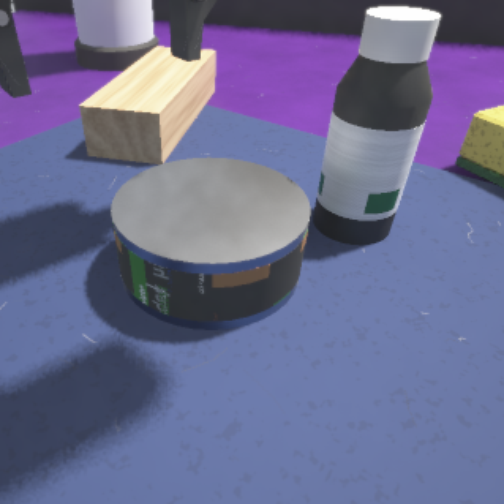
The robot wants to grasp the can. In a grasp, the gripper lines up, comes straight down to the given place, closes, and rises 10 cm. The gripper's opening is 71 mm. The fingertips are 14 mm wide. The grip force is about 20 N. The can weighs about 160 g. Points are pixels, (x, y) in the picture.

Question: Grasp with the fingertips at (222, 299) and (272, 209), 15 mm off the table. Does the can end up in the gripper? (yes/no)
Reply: no
